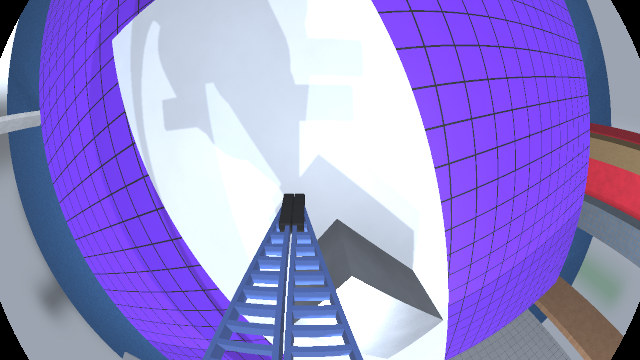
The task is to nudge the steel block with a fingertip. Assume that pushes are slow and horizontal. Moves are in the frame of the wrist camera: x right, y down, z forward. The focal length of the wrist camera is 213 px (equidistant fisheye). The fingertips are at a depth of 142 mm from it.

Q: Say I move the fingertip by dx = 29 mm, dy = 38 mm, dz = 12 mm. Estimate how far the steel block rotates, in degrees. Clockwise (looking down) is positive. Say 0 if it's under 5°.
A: 0

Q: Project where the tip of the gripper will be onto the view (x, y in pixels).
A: (335, 246)

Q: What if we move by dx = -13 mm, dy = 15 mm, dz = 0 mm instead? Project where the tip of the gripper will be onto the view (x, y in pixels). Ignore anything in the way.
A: (276, 220)

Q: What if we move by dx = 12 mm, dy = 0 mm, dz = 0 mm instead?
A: (311, 198)

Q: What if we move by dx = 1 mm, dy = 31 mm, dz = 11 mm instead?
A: (298, 239)

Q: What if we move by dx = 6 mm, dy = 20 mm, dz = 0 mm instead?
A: (303, 228)
